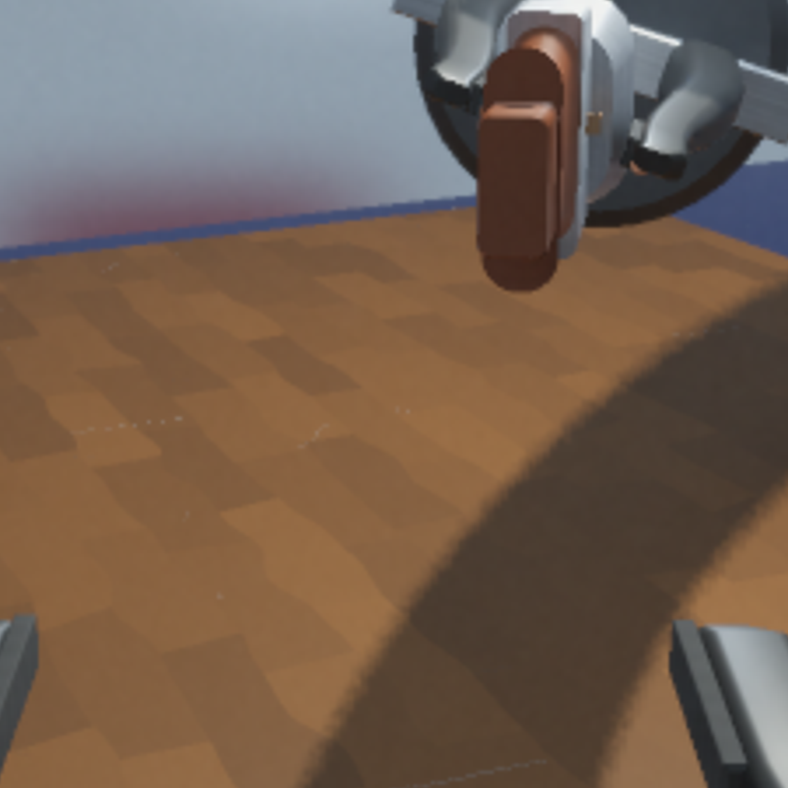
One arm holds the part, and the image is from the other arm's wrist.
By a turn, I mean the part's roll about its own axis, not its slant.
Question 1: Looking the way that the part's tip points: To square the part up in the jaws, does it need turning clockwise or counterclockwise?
Counterclockwise

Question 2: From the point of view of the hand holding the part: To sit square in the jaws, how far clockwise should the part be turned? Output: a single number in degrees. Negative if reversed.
-17
